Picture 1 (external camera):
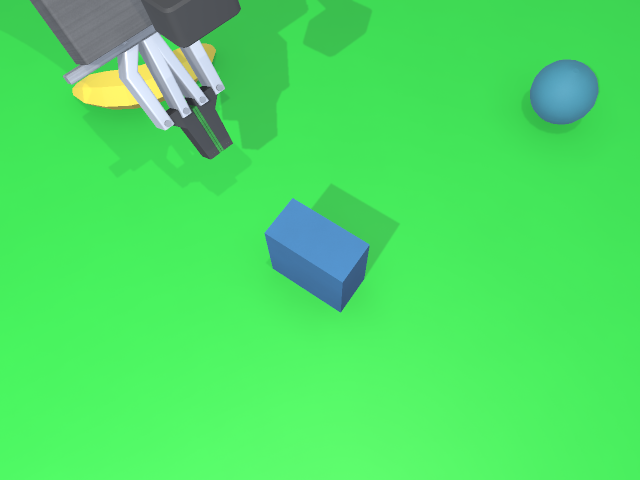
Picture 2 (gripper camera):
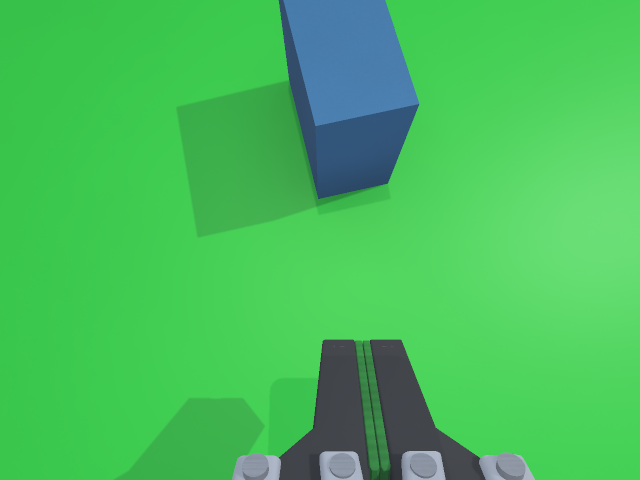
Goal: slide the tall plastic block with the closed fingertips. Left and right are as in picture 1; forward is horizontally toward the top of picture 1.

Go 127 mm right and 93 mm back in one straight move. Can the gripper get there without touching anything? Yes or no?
No
